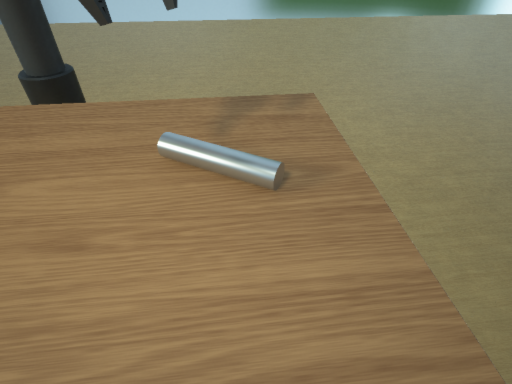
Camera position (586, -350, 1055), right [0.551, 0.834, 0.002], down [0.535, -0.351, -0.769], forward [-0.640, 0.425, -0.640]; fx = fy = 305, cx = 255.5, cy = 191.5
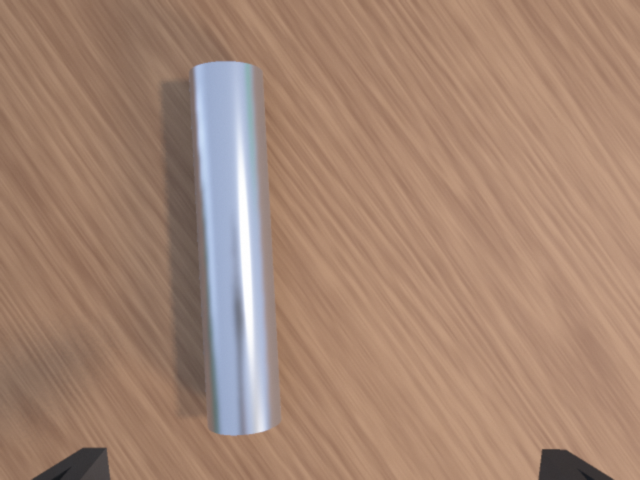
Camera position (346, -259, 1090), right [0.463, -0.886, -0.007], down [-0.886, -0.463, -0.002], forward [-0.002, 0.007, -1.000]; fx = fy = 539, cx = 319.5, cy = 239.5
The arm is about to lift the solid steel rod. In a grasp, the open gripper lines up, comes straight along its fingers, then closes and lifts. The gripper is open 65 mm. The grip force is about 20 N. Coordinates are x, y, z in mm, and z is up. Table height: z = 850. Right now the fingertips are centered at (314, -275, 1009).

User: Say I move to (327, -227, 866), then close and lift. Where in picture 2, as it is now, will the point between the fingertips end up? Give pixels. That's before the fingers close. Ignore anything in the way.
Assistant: (235, 245)

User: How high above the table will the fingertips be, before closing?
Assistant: 16 mm

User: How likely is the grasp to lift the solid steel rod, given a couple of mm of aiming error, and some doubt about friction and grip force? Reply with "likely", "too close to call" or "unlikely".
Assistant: likely

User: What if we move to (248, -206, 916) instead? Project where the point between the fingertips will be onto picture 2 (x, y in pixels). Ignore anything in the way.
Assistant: (38, 434)

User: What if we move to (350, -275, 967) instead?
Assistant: (395, 259)

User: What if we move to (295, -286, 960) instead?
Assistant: (327, 478)
